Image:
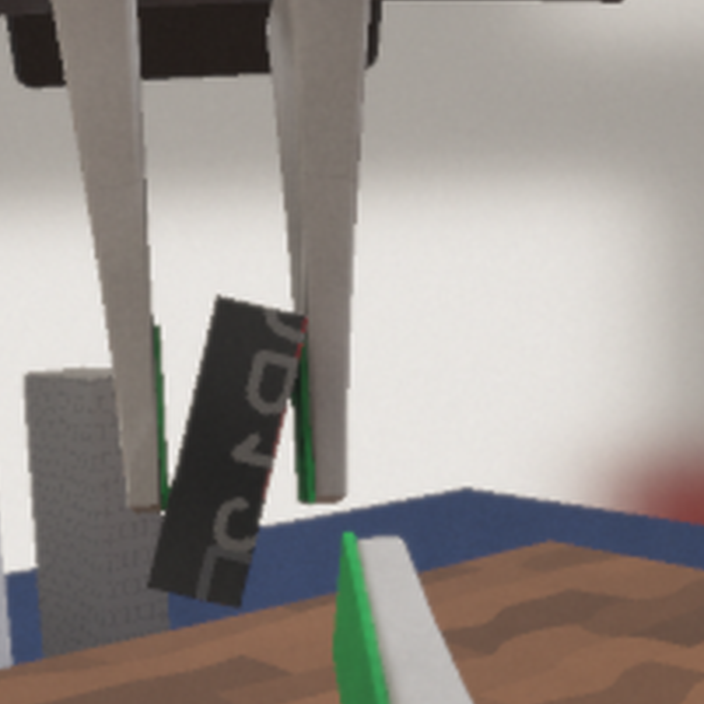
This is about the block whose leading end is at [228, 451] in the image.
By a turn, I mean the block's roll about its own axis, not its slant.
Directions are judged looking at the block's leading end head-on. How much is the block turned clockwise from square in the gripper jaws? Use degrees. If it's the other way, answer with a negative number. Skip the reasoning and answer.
16
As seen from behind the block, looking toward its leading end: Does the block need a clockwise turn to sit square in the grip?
Yes
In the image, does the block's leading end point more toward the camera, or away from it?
Toward
